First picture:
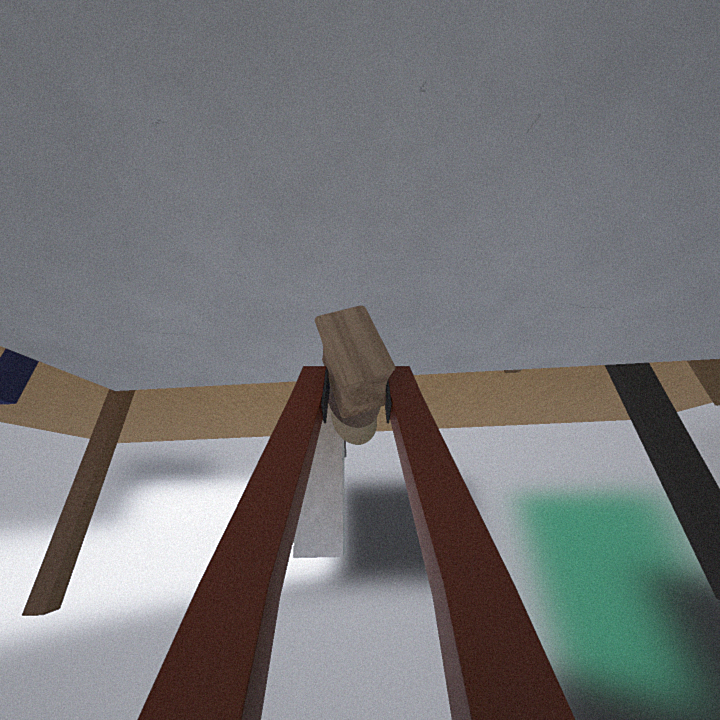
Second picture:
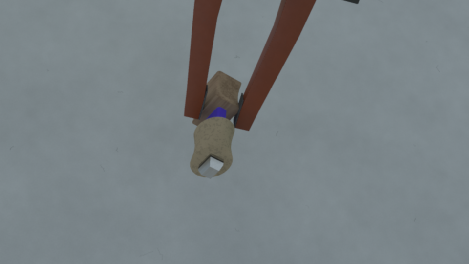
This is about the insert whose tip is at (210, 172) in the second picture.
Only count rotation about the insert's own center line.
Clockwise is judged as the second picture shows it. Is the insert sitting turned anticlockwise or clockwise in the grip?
clockwise

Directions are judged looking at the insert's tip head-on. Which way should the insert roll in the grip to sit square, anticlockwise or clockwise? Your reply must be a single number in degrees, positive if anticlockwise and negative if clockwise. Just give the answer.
19
